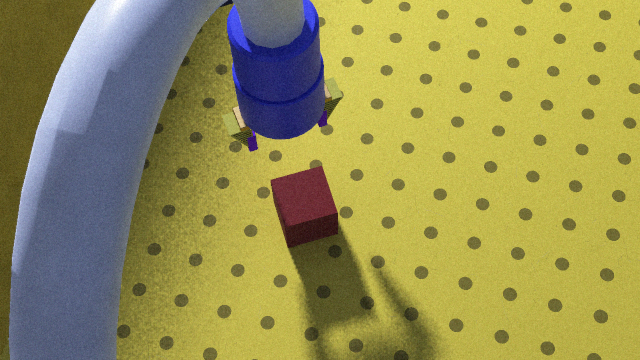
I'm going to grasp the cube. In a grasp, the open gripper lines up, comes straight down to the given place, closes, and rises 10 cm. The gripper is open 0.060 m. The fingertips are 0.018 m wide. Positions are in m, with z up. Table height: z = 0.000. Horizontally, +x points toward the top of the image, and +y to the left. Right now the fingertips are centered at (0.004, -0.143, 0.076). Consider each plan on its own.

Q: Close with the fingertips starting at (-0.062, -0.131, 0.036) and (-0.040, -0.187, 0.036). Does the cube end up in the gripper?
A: Yes

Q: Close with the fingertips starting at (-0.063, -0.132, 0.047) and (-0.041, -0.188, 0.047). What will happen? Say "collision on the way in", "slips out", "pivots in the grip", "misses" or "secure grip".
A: secure grip

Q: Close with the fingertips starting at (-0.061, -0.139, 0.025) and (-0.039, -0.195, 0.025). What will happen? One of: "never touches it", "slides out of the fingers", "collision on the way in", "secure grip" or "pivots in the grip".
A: collision on the way in

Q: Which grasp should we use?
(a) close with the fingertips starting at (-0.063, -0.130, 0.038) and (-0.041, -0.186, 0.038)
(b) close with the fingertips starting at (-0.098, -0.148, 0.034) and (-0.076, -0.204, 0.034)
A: (a)

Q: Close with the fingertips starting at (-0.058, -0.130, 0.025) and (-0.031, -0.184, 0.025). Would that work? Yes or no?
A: Yes

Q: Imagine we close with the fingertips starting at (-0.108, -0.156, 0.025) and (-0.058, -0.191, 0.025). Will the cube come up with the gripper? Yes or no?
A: No
